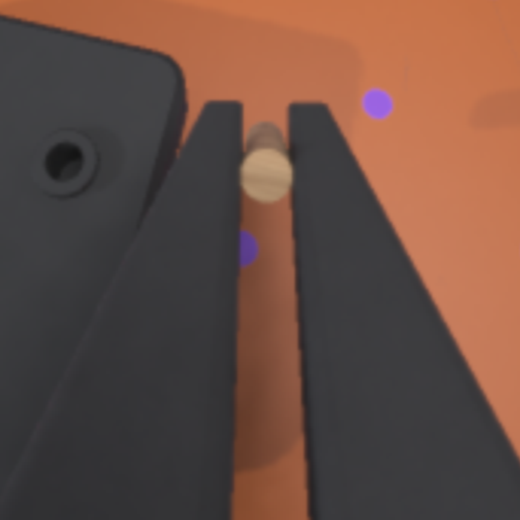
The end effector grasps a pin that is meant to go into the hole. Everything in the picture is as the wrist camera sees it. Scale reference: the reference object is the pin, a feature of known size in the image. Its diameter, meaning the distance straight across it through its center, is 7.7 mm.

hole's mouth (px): (64, 161)
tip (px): (264, 140)
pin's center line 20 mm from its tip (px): (265, 155)
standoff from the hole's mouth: 1.5 mm
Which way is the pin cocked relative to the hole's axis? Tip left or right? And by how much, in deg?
3 degrees right
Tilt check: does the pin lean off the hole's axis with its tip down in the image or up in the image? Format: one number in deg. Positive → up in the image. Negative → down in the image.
21
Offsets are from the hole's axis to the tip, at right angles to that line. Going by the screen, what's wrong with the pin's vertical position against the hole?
It's high
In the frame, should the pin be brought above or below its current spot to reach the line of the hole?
Below
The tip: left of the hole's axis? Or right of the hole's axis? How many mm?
40.2 mm right
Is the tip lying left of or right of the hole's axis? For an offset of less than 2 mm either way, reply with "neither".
right
